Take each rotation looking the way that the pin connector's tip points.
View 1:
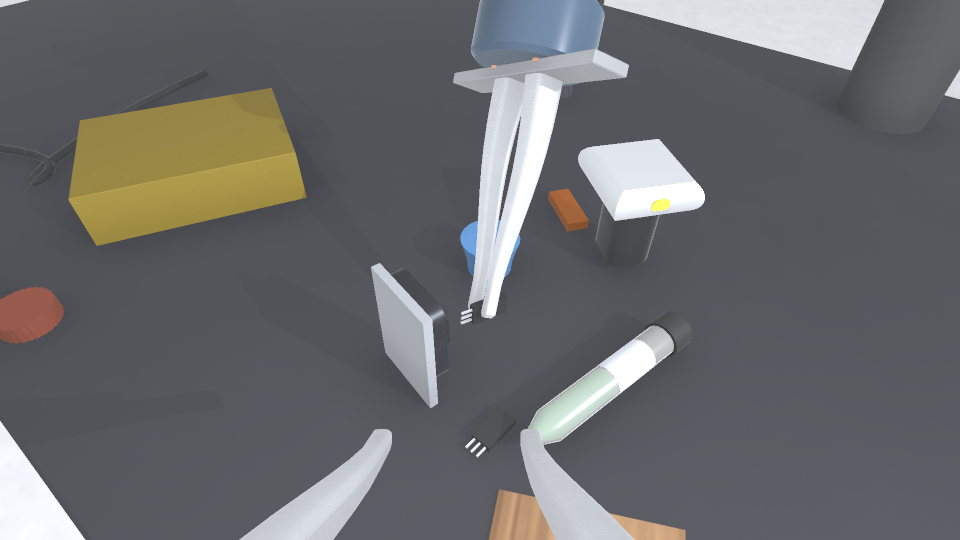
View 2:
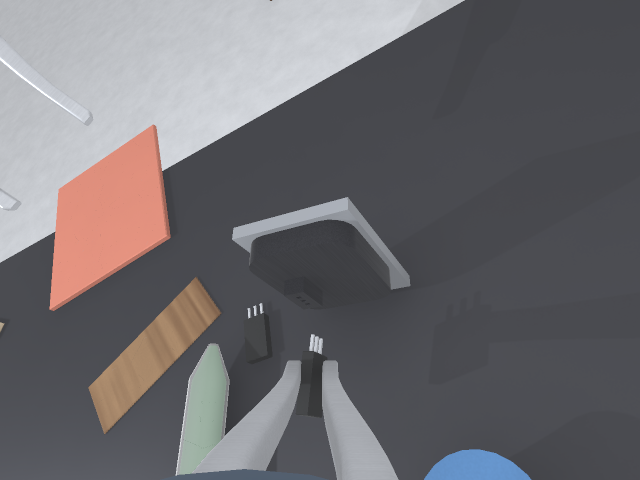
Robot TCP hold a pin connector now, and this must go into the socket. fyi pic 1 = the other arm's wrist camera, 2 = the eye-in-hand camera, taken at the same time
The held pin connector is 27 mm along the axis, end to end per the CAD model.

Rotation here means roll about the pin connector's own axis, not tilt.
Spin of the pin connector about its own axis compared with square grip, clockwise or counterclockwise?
counterclockwise
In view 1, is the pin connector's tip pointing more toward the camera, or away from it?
toward
